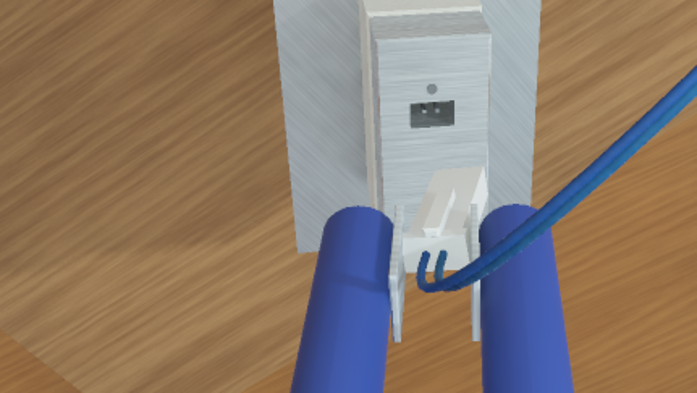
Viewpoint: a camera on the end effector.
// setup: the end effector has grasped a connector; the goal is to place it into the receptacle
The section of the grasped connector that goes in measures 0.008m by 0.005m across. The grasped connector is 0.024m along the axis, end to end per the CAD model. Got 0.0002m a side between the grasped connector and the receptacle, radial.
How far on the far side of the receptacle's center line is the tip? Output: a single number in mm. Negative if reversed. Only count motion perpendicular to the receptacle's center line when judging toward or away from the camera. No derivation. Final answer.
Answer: -2.4
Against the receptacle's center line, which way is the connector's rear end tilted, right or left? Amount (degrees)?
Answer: left, 17°
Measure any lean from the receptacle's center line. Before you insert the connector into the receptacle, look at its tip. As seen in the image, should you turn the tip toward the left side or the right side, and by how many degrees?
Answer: The left side, 17 degrees
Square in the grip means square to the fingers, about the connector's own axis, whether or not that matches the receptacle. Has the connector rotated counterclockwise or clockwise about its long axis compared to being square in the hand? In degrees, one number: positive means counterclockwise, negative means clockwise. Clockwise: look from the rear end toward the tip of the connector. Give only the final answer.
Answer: 8
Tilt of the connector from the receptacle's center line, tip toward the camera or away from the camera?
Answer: away
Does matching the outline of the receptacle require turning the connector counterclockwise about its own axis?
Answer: no
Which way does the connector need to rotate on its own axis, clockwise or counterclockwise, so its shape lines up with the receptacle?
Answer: clockwise
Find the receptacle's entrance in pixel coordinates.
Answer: [432, 114]
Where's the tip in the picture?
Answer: [462, 181]
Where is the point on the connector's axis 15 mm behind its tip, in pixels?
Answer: [446, 223]
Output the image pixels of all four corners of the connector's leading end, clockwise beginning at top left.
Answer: [435, 169], [483, 165], [488, 192], [441, 196]
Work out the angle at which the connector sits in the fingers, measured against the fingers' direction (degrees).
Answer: 11°
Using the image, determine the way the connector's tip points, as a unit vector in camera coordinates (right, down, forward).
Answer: [0.14, -0.40, 0.91]
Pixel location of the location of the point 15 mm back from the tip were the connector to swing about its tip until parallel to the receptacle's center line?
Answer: [479, 233]
